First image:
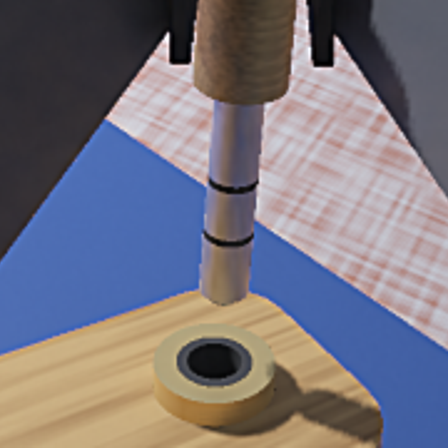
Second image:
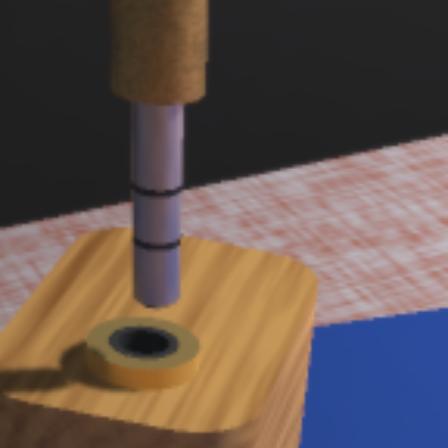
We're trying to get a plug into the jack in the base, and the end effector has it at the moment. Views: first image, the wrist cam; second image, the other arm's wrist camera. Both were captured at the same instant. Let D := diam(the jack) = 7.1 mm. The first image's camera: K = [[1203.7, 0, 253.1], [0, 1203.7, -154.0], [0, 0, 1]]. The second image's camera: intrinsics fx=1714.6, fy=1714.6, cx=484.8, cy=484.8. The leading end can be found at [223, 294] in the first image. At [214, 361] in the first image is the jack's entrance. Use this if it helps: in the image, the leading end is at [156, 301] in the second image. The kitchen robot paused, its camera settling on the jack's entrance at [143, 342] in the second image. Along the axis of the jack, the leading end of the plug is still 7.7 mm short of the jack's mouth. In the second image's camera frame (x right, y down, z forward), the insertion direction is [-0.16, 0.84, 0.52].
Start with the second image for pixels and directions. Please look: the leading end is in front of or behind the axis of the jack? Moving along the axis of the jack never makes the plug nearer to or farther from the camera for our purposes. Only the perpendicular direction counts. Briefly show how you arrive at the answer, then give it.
The second image: leading end at [156, 301], jack at [143, 342]
The first image: leading end at [223, 294], jack at [214, 361]
Let g be the gap along the axis, d the offset away from the second image's camera, and s the offset to the right in the second image
s ≈ 1.3 mm
In the second image it looks 5.6 mm out along the axis: 0.88 g + 0.47 d = 5.6
In the first image it looks 7.9 mm out along the axis: 0.8 g - 0.44 d + 0.41 s = 7.9
Solving: g = 7.8 mm, d = -2.6 mm
Answer: in front
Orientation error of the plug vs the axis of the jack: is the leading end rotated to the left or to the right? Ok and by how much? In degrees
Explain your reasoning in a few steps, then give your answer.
Leading end at [156, 301]
30 mm back along its center line: [158, 88]
If it were straight, that would be at [170, 89]
The difference has a component of 11.9 px to the left
At about 8.04 px/mm, that's 11.9 / 8.04 = 1.5 mm
Its back end leans asin(1.5 / 30) = 3° that way, so its leading end points to the right
Answer: 3° right
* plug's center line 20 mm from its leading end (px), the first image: [234, 155]
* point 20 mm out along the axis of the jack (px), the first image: [220, 220]
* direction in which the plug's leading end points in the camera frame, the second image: [-0.11, 0.84, 0.52]
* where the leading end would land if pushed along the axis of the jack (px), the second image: [153, 351]
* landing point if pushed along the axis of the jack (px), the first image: [221, 347]
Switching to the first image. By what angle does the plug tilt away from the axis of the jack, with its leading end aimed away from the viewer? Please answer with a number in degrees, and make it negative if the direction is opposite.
2
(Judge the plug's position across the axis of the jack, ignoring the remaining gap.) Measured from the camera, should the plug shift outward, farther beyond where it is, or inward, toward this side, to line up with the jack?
Inward
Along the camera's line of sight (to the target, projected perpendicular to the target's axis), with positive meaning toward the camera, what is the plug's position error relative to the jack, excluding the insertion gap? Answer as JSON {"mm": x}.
{"mm": -2.8}
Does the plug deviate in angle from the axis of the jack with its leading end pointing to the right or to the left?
left
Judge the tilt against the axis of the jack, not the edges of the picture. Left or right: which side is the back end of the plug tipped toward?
Right
